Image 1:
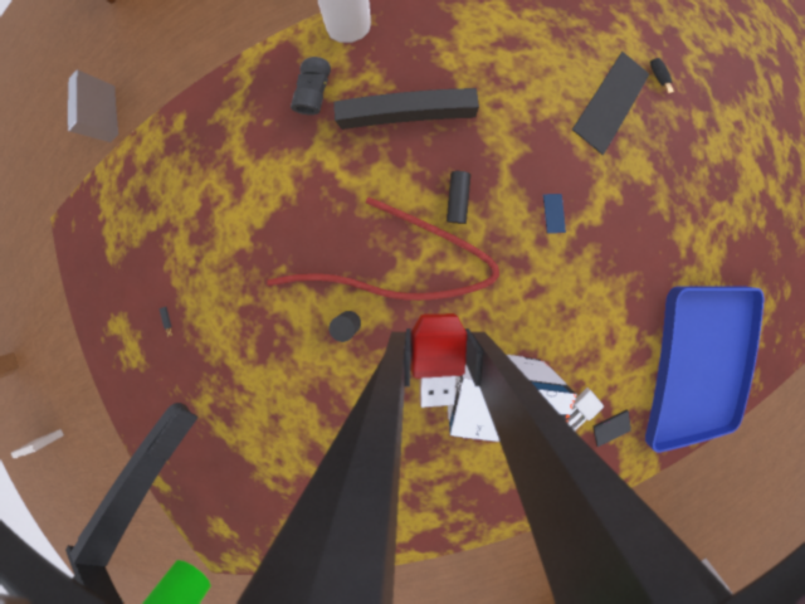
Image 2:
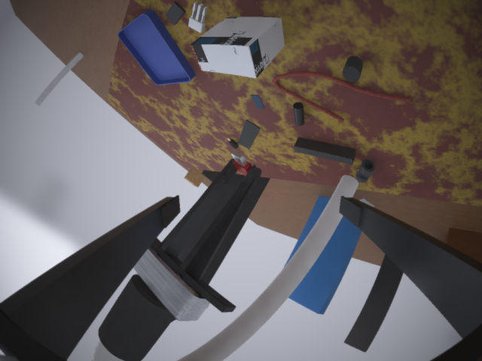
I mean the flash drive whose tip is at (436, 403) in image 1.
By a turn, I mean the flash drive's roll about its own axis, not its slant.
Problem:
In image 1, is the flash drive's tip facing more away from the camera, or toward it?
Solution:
Away
